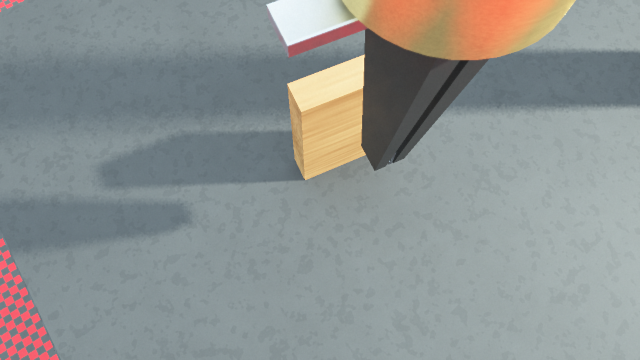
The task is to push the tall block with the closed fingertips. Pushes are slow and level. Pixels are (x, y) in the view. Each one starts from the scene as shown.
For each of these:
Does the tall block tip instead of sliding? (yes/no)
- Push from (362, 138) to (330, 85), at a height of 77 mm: yes
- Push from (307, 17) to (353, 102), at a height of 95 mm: yes
